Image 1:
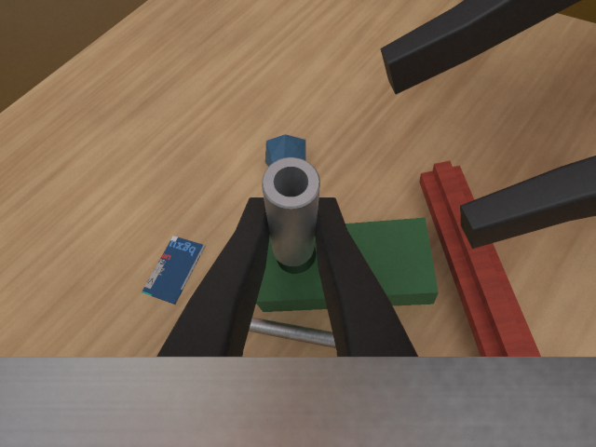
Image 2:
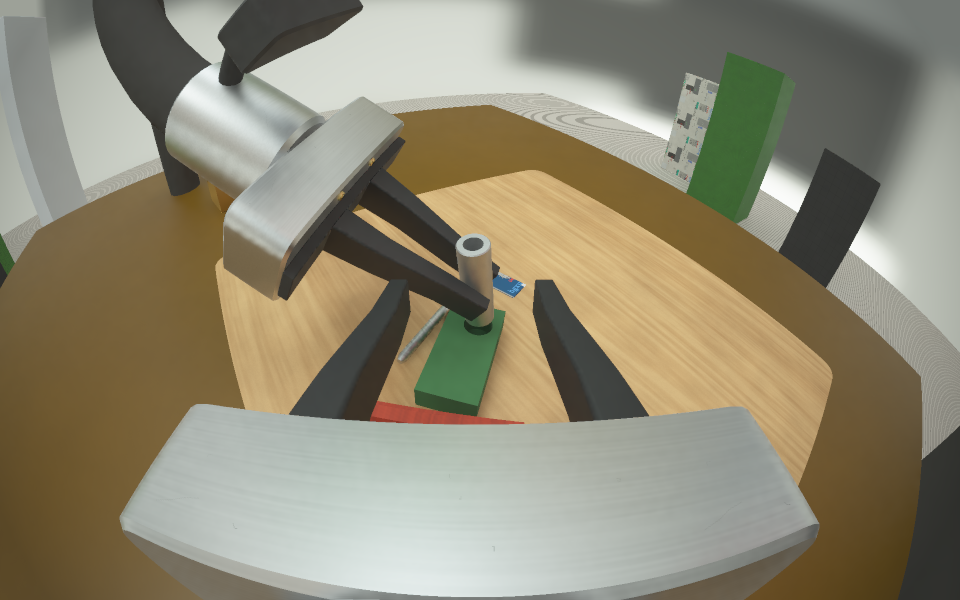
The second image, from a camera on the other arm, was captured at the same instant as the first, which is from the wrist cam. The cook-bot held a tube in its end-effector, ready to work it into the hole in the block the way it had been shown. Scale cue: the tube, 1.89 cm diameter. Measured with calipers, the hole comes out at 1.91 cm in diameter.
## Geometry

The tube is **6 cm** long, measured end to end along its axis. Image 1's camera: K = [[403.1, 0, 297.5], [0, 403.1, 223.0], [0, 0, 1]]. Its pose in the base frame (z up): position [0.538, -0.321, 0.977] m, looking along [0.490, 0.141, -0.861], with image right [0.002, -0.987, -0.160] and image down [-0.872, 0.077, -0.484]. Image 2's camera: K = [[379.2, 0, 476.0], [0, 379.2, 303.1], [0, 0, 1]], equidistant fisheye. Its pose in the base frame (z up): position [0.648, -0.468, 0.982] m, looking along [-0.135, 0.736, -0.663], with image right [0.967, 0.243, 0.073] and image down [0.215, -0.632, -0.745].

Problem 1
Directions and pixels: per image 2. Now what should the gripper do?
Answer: Swing the tube's upper end 7° right and 8° away from the camera, pivoting on its tip. Then guide it straight in.
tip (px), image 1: (293, 246)
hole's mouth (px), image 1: (296, 254)
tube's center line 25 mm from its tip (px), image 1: (292, 224)
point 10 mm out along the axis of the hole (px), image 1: (292, 245)
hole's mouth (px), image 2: (478, 324)
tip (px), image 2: (479, 315)
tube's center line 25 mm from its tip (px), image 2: (477, 288)
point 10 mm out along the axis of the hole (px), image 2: (479, 313)
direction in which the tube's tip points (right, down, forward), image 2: [0.06, 0.65, 0.76]
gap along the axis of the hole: 8.9 mm
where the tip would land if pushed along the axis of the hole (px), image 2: (478, 324)
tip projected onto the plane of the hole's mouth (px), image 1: (296, 254)
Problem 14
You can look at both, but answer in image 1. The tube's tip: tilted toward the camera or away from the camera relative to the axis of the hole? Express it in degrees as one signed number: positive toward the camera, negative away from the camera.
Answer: -8
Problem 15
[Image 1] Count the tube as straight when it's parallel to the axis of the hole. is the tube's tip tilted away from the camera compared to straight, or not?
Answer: yes
